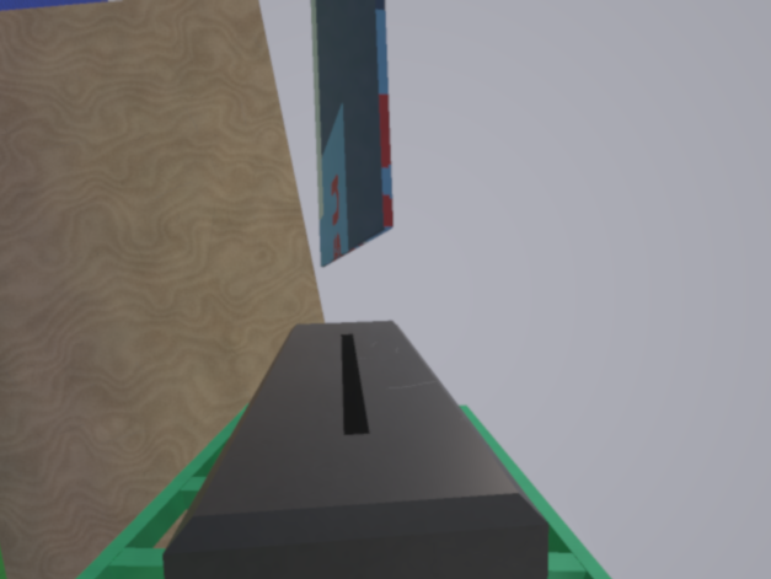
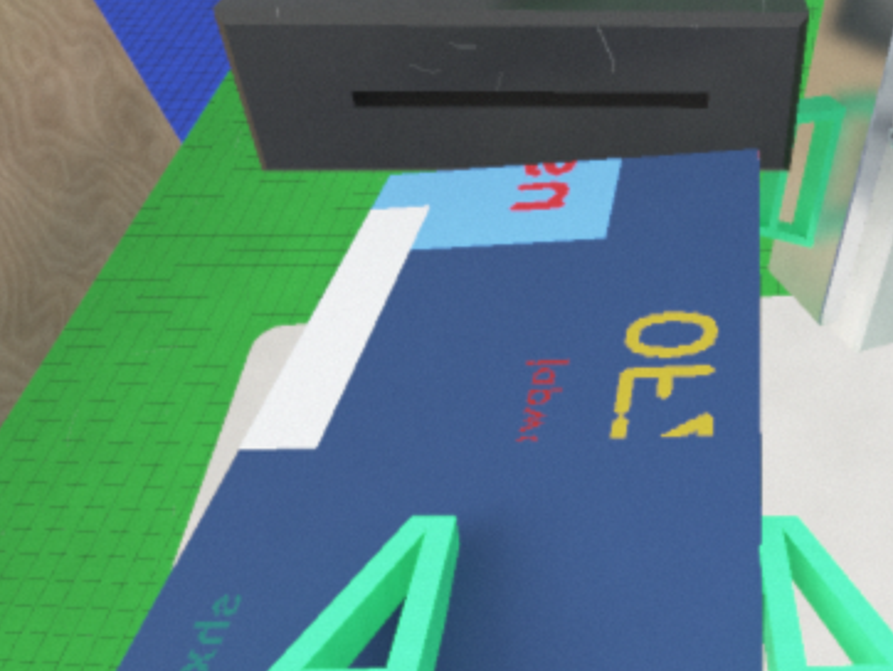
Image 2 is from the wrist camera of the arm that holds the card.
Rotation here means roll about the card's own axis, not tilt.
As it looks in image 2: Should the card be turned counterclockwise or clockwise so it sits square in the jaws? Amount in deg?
8° clockwise
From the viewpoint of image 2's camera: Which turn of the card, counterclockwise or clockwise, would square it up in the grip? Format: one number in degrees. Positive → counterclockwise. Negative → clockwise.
-8
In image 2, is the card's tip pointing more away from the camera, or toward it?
away
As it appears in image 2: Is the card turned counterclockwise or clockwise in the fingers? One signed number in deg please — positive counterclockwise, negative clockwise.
8
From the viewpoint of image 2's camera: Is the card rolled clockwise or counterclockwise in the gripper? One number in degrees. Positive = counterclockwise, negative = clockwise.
8
